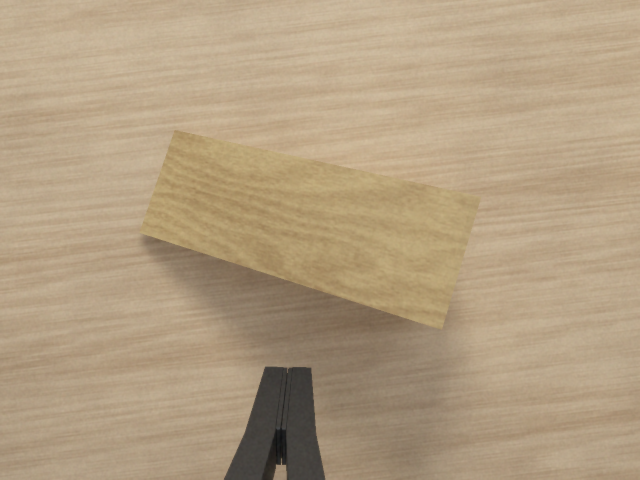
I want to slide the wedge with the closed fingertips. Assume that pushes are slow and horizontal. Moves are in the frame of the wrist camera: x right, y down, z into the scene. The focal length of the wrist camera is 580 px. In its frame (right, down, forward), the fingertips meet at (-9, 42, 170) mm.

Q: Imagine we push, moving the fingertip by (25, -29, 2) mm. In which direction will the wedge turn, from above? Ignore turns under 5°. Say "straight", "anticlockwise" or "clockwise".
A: anticlockwise
